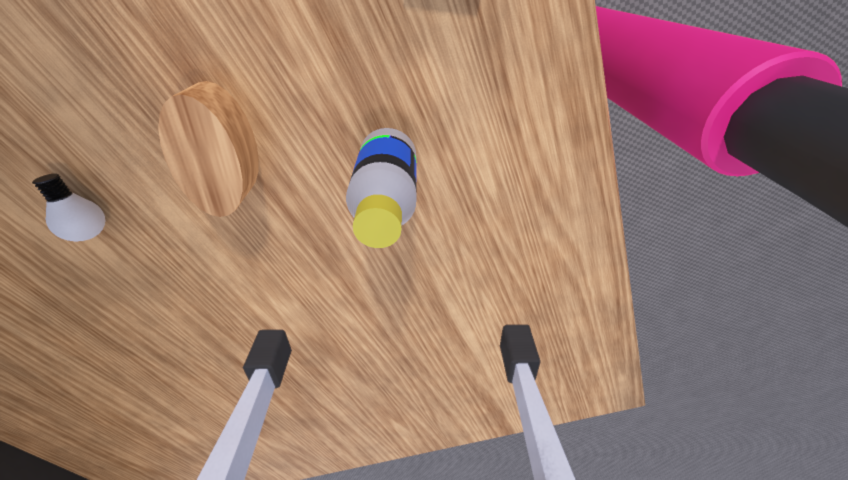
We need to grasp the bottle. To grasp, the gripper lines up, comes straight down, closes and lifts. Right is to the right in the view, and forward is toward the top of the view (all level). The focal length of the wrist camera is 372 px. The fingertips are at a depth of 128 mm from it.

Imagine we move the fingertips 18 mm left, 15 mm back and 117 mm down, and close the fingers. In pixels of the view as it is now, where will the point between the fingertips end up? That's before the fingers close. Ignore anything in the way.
[376, 203]

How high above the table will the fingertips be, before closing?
81 mm

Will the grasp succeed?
Yes

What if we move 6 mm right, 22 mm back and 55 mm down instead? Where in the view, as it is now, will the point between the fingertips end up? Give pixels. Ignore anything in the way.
[415, 276]

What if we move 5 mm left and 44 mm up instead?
[368, 477]

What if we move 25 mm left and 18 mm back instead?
[330, 369]

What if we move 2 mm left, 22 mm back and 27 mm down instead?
[394, 321]
